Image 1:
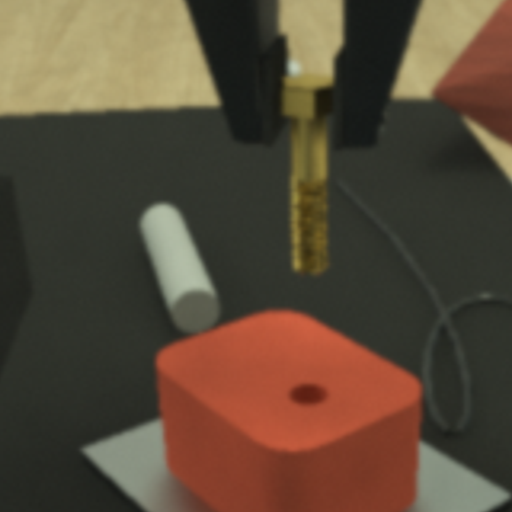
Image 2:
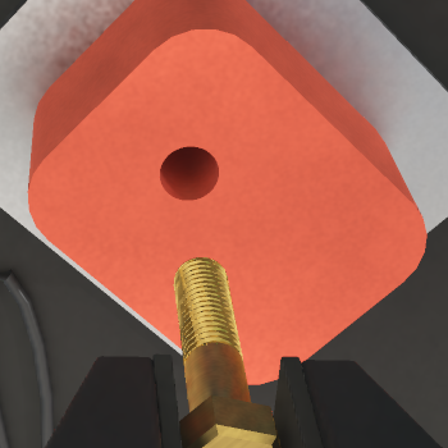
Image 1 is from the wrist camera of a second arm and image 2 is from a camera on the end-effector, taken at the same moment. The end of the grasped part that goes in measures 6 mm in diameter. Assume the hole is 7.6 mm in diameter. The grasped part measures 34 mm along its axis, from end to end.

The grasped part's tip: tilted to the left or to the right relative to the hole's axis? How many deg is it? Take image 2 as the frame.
0°
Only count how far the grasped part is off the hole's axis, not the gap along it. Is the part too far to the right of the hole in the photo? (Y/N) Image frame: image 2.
N
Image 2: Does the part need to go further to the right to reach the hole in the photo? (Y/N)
Y
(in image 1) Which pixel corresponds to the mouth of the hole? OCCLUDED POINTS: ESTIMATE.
(308, 394)
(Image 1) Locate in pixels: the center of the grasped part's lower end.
(310, 267)
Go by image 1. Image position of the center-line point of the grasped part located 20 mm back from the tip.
(309, 159)
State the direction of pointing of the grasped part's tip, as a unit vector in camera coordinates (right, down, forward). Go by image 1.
[-0.02, 0.94, 0.33]
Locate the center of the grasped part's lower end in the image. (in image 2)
(200, 279)
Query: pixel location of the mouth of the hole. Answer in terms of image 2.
(189, 173)
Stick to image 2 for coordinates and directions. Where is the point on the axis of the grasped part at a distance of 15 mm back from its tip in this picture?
(212, 355)
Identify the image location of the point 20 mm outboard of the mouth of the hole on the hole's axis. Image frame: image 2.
(202, 250)
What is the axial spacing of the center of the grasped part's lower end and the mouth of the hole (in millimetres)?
25.9
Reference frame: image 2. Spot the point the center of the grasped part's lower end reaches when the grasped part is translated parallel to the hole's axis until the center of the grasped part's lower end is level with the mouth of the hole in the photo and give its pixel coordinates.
(183, 176)
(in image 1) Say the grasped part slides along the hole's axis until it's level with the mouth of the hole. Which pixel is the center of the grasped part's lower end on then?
(312, 393)
